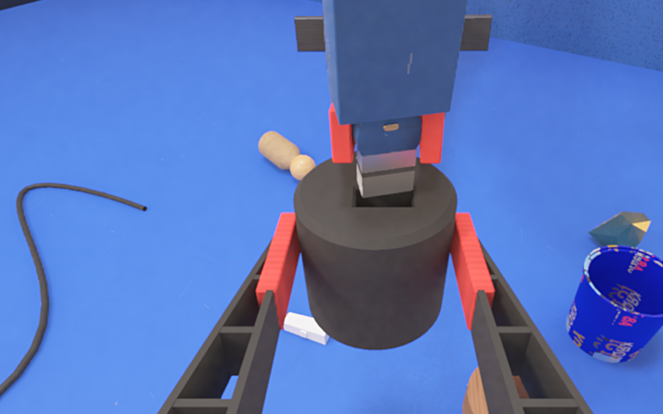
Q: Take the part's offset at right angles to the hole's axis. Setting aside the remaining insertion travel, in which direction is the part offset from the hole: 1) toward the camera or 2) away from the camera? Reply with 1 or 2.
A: 2
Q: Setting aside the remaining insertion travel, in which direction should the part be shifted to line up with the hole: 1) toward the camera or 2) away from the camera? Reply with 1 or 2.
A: 1
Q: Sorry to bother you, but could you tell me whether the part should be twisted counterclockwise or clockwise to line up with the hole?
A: Clockwise
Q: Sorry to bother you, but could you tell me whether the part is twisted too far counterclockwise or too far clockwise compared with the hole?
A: Counterclockwise
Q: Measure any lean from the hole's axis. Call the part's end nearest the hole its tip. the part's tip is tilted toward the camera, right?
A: no
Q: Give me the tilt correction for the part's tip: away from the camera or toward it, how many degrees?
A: Toward the camera, 7.2°
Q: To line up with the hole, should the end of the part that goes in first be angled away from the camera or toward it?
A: toward
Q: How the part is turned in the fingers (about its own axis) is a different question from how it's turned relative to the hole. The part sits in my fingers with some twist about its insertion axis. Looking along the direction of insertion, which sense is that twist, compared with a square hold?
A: Counterclockwise
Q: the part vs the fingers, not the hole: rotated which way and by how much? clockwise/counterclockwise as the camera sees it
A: counterclockwise, 15.2°
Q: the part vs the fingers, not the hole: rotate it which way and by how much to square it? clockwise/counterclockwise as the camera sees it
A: clockwise, 15.2°
